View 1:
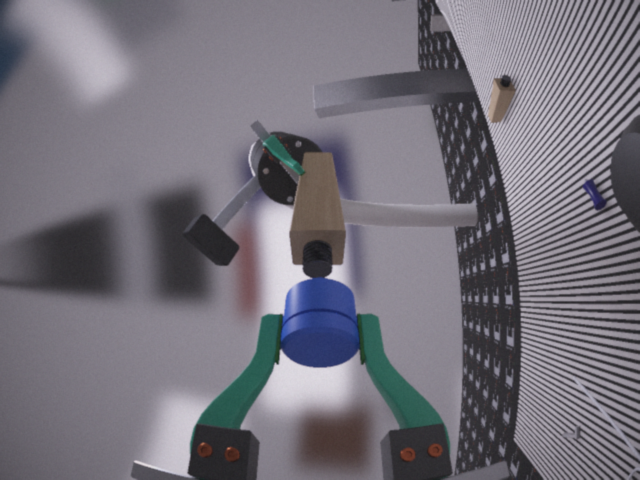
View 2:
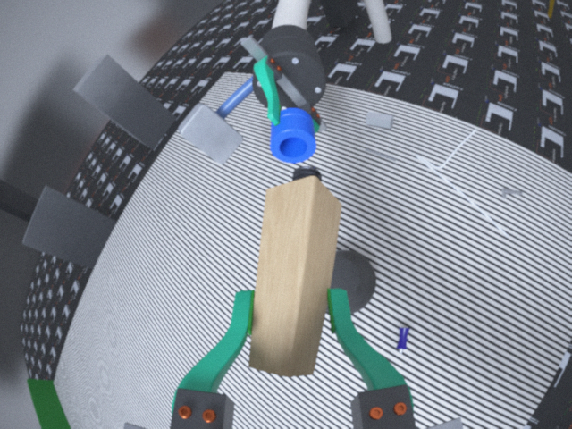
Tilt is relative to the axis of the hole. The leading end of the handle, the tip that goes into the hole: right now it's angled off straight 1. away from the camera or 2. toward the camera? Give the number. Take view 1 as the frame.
1
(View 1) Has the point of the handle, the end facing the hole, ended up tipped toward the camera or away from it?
Away from it
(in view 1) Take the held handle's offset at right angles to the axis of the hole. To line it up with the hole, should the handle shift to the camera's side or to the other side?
the camera's side
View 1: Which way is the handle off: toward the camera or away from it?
Away from the camera, 9.1 mm.
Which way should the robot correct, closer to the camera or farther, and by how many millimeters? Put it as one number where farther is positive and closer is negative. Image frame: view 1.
-9.1 mm
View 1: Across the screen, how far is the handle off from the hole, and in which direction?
1.2 mm to the left
